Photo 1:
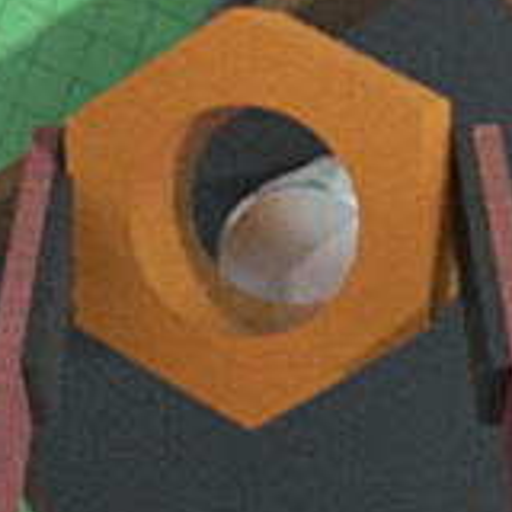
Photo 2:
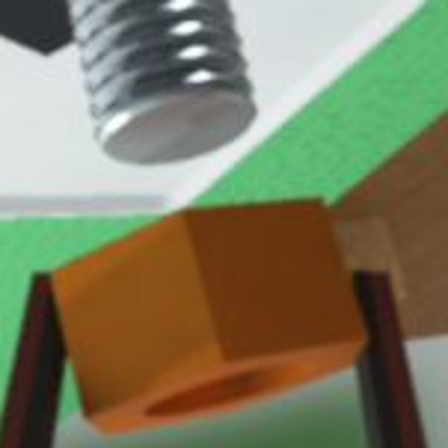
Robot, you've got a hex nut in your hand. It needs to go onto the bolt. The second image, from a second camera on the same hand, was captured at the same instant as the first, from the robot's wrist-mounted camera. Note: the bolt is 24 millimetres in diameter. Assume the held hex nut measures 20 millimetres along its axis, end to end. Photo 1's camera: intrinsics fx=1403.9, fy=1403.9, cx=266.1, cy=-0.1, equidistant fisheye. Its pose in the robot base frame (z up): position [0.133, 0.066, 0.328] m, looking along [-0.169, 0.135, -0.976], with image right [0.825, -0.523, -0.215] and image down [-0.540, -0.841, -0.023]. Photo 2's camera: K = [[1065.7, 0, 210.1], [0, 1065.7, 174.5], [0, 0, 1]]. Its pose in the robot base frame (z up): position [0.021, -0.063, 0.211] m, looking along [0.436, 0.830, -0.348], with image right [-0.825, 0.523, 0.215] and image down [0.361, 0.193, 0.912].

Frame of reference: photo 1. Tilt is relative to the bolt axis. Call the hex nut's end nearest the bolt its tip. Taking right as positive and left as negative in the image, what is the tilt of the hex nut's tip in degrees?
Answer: 3°
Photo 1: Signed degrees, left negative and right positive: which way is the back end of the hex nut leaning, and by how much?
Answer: -3°
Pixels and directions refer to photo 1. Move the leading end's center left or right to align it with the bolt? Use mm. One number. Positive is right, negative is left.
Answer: -1.5
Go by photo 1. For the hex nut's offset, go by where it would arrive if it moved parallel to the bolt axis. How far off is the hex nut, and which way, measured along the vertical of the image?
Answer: 10.7 mm toward the top
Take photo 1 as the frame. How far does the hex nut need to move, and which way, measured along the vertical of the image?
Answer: 10.7 mm toward the bottom
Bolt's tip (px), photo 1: [301, 270]
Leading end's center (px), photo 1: [290, 201]
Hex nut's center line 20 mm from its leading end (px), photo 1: [242, 221]
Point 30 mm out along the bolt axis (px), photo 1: [247, 316]
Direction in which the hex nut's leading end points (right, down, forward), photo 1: [0.26, 0.03, 0.96]
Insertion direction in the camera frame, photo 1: [0.22, 0.02, 0.98]
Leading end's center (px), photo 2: [191, 254]
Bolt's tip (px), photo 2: [179, 133]
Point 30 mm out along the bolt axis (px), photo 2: [226, 339]
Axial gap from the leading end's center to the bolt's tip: 14.5 mm
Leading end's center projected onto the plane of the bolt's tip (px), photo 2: [171, 163]
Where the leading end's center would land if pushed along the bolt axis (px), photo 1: [312, 187]
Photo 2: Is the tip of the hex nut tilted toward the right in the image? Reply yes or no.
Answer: no
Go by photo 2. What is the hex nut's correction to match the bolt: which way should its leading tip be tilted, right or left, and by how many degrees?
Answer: Right, 3 degrees
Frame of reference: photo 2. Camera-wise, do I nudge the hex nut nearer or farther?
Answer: nearer
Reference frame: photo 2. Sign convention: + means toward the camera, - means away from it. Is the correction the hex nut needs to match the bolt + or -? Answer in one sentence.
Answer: The correction is +.
